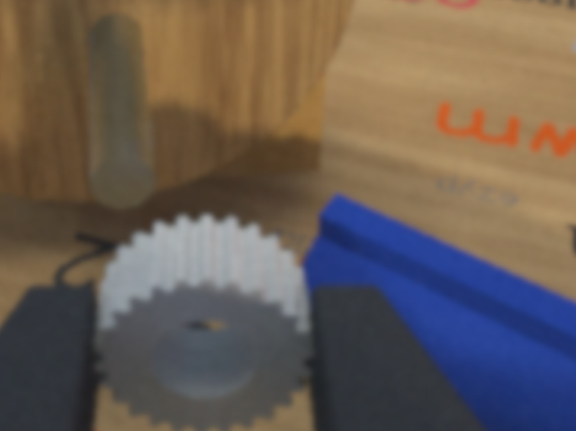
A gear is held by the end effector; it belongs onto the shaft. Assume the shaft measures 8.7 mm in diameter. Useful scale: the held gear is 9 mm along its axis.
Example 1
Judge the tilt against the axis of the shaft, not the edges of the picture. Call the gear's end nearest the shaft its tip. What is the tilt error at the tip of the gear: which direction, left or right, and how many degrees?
Right, 6°

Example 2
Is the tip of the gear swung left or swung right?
It's swung right.

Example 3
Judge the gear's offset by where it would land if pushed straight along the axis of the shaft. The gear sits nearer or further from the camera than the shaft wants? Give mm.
Further, 1 mm.

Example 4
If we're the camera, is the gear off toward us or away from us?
away from us

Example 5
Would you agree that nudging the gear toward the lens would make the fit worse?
No

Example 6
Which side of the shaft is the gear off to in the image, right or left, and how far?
Right, 9 mm

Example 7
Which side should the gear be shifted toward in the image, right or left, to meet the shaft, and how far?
Left, 9 mm

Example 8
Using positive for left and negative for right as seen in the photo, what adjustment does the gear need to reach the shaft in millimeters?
+9 mm
